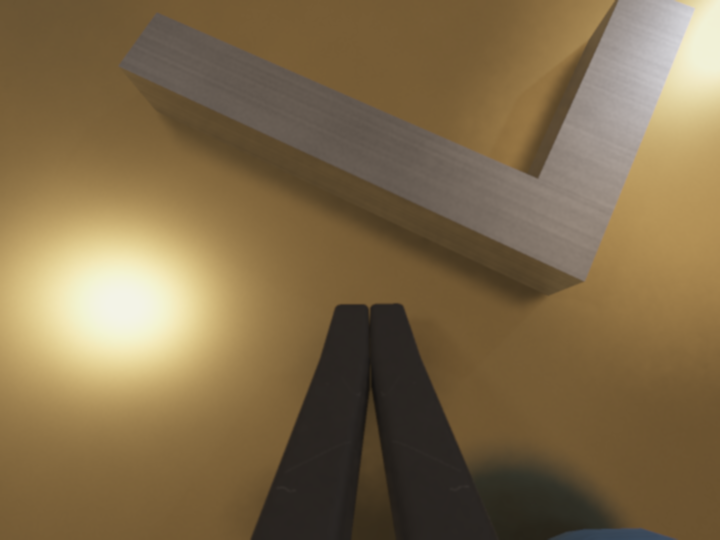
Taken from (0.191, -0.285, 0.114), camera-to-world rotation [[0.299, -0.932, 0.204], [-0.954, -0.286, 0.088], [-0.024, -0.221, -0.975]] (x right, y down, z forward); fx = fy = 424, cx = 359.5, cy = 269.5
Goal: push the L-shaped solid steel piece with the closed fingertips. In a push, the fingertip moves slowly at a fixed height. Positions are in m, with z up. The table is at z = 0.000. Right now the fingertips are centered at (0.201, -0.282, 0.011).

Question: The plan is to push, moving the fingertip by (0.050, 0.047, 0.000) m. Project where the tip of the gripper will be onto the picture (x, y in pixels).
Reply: (260, 98)

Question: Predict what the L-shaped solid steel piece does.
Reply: It slides, and turns clockwise by about 15° (seen from above).
